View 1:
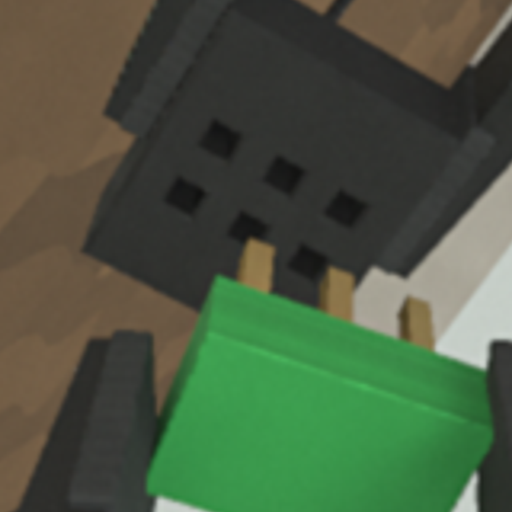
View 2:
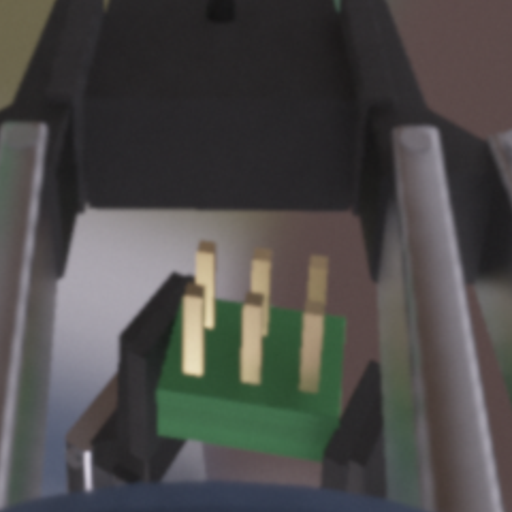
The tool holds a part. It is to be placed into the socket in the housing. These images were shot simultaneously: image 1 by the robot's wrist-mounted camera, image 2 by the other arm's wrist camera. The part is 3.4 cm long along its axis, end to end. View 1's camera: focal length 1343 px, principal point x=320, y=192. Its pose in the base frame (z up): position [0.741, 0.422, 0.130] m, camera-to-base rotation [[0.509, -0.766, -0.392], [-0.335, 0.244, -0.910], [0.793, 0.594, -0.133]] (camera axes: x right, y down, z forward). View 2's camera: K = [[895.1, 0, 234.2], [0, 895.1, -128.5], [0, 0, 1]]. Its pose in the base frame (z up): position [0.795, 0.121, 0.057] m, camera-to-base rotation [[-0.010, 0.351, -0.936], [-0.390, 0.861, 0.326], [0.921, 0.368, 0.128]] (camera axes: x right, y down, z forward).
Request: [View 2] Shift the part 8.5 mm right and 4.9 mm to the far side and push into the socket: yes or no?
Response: No. That move goes the wrong way. Turn the part 10 degrees clockwise, as seen from its tail end. Move the part 8.5 mm left and 4.9 mm to the far side. Then push it straight in.

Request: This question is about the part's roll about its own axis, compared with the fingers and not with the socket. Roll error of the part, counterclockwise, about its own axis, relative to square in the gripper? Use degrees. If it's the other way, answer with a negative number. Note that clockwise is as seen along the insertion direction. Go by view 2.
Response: -21

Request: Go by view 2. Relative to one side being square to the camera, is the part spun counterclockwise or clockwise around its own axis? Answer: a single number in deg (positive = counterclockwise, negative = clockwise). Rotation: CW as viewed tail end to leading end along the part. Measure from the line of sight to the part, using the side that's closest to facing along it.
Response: 6
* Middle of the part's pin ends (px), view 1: x=320, y=314
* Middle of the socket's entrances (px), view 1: x=264, y=205
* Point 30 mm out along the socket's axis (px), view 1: x=254, y=298
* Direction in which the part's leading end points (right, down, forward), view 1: [0.01, -0.45, 0.89]
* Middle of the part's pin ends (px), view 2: x=258, y=276
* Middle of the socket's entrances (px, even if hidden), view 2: x=219, y=120
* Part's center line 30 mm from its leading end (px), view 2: x=254, y=383
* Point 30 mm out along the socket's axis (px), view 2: x=218, y=240
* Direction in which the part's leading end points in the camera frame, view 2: [0.02, -0.94, -0.35]
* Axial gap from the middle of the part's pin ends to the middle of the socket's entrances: 34.4 mm
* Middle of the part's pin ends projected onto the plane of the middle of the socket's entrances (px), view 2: x=263, y=137
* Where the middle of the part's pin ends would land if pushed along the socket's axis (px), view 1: x=323, y=205

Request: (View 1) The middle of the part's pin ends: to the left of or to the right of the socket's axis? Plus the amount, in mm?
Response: Right, 9.8 mm

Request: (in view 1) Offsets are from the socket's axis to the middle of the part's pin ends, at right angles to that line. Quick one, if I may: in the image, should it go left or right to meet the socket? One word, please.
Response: left
